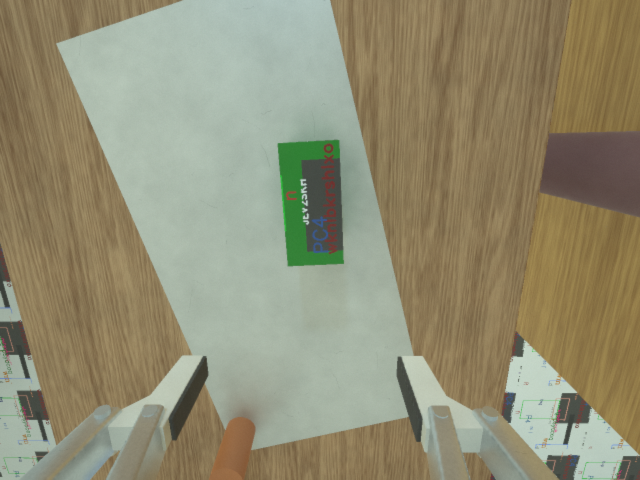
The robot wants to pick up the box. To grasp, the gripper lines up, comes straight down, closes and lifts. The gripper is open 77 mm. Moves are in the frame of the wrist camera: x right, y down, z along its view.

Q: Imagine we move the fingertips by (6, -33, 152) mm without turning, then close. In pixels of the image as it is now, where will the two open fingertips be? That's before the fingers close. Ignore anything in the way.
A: (272, 261) and (363, 261)

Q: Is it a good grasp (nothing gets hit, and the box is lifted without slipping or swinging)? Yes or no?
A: No
